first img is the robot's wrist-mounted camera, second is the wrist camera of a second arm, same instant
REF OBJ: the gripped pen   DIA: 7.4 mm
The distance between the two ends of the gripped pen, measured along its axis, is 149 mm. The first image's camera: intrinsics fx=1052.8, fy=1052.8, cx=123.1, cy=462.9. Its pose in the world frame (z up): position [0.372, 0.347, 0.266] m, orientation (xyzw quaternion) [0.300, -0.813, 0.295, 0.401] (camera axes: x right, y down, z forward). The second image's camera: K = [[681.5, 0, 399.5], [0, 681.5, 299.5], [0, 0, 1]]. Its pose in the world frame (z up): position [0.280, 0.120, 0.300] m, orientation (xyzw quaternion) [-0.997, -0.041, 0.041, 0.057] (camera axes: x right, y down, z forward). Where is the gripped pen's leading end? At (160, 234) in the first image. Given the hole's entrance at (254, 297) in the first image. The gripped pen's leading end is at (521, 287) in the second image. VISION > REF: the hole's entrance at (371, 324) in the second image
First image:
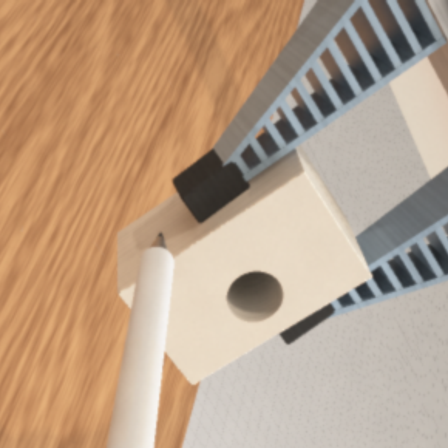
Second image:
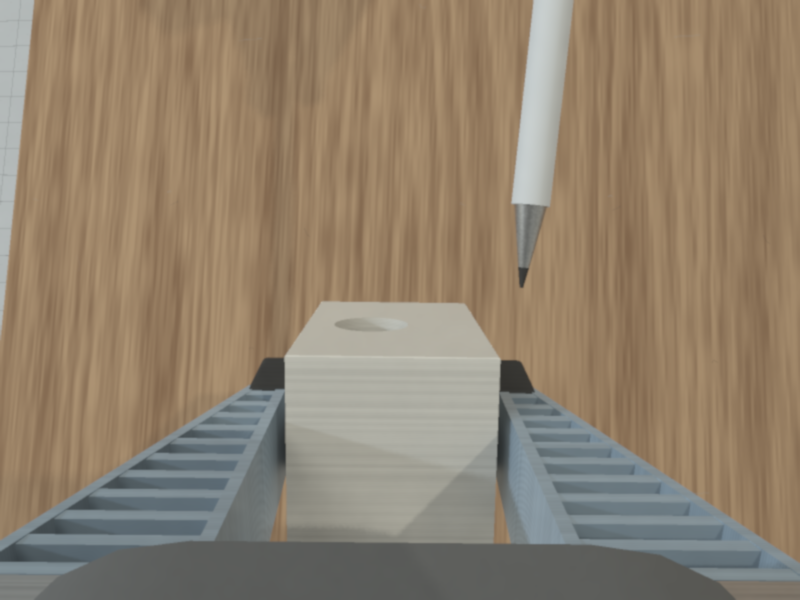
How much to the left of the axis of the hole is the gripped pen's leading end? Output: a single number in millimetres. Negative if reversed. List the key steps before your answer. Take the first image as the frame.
Leading end at (160, 234), hole at (254, 297)
Gap along the axis ≈ 6.2 mm
Pushed straight in, it lands at (159, 222)
Its miss has a component of 82.0 px to the left
Scale that way ≈ 4.25 px/mm
Offset = 82.0 / 4.25 = 19.3 mm
Answer: 19.3
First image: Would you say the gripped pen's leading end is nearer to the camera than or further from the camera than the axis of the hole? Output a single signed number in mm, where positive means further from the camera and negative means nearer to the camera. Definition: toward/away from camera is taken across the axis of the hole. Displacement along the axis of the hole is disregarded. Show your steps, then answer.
The first image: leading end at (160, 234), hole at (254, 297)
The second image: leading end at (521, 287), hole at (371, 324)
Let g be the gap along the axis, d the offset away from the first image's camera, and s the offset to the right in the first image
s ≈ -19.3 mm
In the first image it looks -18.8 mm out along the axis: 0.47 g + 0.88 d + 0.07 s = -18.8
In the second image it looks 7.4 mm out along the axis: 0.98 g + 0.08 d - 0.17 s = 7.4
Solving: g = 6.1 mm, d = -23.1 mm
Answer: -23.1
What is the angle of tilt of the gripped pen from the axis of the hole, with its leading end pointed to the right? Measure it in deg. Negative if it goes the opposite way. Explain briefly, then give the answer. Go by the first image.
Leading end at (160, 234)
50 mm back along its center line: (146, 336)
If it were straight, that would be at (169, 344)
The difference has a component of 21.7 px to the left
At about 5.33 px/mm, that's 21.7 / 5.33 = 4.1 mm
Its tail end leans asin(4.1 / 50) = 5° that way, so its leading end points to the right
Answer: 5
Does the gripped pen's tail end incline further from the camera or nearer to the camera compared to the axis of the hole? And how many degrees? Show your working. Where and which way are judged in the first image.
If it were straight, the gripped pen would be seen about 24° from end-on
It's seen about 22° from end-on
Its tail end leans 24 - 22 = 2° nearer to the camera, so its leading end points further from the camera
Answer: Nearer, 2 degrees
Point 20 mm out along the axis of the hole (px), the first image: (264, 338)
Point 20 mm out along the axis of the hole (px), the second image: (372, 216)
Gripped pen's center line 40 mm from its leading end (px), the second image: (544, 79)
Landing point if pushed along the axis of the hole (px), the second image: (520, 318)
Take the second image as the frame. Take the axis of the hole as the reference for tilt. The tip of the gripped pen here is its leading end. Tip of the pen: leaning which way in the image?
Left
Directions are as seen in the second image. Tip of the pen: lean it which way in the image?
Right
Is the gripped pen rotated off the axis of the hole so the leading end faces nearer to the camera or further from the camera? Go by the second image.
Nearer
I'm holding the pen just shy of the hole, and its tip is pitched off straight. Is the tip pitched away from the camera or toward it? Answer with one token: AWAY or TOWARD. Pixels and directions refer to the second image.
TOWARD
